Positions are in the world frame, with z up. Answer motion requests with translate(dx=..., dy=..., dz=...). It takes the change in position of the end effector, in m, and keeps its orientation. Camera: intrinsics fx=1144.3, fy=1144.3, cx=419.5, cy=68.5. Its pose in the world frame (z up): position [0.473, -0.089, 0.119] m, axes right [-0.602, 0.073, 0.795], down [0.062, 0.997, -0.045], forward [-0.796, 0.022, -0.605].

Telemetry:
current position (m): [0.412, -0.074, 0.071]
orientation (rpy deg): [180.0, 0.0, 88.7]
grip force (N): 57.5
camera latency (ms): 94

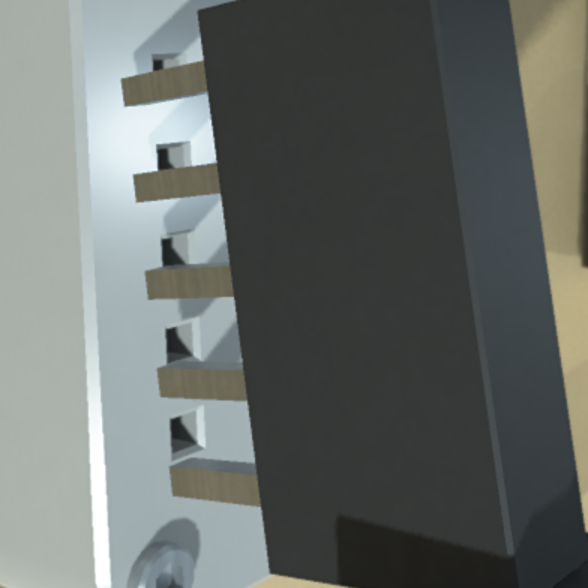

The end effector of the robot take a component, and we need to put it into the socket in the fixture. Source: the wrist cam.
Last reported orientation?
[180.0, 0.0, 88.7]
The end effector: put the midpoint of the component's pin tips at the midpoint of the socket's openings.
translate(dx=-0.006, dy=-0.001, dz=-0.004)
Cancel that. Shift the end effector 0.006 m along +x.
translate(dx=0.006, dy=0.000, dz=0.000)
